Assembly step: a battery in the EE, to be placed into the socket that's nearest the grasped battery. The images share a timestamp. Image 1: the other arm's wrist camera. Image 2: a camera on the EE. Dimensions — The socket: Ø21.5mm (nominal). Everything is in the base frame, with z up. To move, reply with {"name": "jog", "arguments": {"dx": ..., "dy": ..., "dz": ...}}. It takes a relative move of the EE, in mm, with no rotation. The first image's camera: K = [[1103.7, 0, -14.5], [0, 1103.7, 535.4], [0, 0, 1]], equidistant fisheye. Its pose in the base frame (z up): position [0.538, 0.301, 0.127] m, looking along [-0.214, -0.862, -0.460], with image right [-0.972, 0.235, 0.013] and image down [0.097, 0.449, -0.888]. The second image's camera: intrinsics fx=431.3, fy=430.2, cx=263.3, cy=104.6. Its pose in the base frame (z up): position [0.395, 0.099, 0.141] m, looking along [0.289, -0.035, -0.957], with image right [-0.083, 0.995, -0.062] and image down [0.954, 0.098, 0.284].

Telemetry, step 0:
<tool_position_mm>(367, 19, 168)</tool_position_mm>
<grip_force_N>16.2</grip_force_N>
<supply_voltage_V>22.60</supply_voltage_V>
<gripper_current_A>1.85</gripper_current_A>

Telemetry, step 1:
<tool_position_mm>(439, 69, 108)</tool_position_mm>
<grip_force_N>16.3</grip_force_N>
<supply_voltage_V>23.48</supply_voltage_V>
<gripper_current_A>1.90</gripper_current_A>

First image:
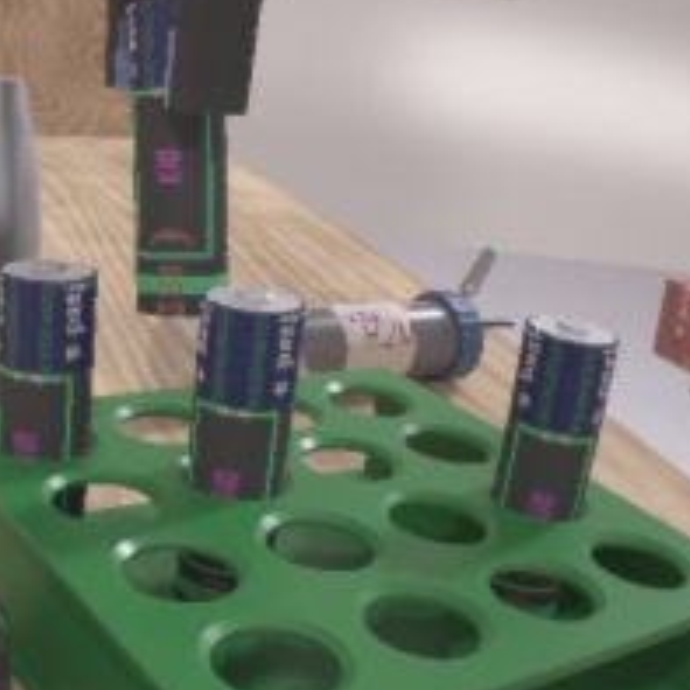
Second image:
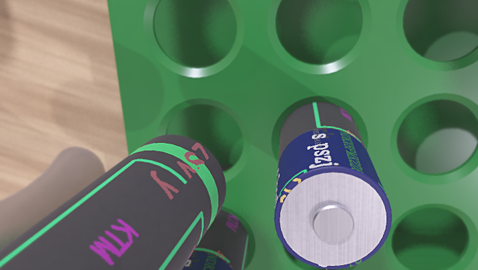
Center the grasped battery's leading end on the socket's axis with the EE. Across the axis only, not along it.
{"name": "jog", "arguments": {"dx": 2, "dy": 0, "dz": 0}}
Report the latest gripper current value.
1.90 A
